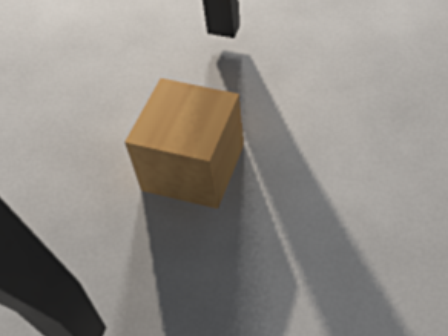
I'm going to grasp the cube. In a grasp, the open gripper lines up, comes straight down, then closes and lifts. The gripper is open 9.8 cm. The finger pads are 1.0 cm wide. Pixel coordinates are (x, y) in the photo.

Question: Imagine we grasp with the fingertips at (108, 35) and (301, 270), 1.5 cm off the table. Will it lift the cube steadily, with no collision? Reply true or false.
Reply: true
